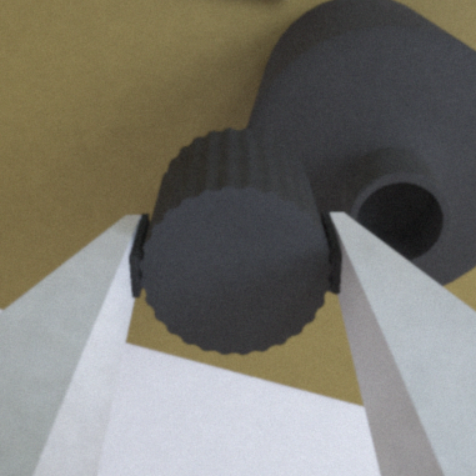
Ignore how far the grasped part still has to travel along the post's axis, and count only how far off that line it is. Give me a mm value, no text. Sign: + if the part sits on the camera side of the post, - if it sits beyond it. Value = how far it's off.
12.6

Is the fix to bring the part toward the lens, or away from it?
Away from the lens, 12.6 mm.

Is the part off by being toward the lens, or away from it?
Toward the lens, 12.6 mm.

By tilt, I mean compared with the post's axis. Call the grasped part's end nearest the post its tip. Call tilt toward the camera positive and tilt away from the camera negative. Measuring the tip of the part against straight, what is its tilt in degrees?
+2°

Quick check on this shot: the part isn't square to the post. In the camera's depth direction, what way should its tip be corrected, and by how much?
Away from the camera, 2°

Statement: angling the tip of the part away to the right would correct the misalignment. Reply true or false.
true

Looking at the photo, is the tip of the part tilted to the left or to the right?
To the left.

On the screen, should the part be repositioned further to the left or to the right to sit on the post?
It should be repositioned further to the right.

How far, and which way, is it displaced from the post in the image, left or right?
30.3 mm left
